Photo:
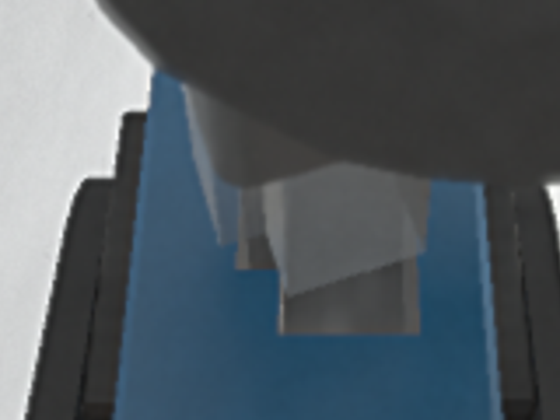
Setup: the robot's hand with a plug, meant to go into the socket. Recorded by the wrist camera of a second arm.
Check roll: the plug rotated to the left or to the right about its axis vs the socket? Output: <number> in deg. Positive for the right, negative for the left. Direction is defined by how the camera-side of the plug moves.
19
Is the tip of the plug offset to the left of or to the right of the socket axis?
left
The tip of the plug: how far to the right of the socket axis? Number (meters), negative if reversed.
-0.0015
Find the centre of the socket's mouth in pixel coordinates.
(348, 220)
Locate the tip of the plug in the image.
(317, 168)
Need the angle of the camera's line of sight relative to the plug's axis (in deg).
30 degrees
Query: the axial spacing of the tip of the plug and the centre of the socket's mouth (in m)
0.0053 m
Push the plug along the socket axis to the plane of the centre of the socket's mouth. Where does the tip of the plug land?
(318, 222)
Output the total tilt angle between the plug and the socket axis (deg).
1 degree
